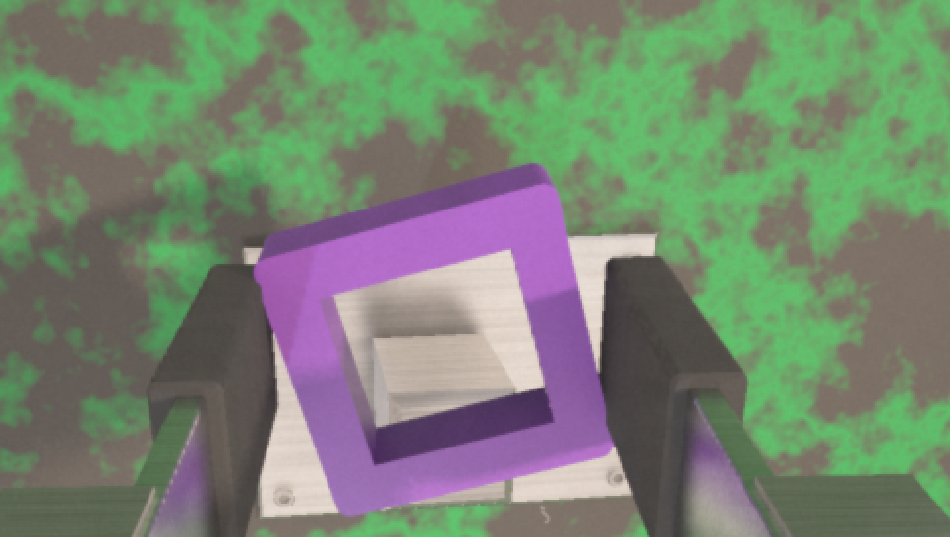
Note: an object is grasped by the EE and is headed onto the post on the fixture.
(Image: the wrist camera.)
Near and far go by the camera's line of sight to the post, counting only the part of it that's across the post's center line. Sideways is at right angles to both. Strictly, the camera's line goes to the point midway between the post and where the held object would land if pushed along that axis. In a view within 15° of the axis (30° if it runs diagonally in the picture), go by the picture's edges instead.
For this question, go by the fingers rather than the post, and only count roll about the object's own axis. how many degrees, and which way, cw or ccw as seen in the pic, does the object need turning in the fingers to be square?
14° cw
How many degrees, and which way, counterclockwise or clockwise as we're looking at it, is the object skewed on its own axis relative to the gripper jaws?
14 degrees counterclockwise
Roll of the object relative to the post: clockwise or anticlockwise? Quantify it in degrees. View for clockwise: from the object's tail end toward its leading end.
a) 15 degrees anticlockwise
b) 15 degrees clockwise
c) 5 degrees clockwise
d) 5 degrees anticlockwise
a
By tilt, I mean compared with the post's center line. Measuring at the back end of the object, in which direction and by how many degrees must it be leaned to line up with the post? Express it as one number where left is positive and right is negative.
-8°
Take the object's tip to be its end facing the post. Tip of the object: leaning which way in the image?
Right
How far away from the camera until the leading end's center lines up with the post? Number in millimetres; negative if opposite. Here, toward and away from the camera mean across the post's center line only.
31
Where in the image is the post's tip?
(454, 453)
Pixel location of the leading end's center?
(437, 329)
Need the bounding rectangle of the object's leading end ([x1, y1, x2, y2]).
[260, 158, 601, 478]
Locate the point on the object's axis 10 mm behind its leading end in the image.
(439, 357)
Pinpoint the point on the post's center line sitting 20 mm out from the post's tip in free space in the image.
(474, 506)
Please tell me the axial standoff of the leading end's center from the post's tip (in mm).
22 mm
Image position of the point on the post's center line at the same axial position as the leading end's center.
(477, 512)
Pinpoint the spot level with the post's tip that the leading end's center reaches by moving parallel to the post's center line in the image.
(417, 289)
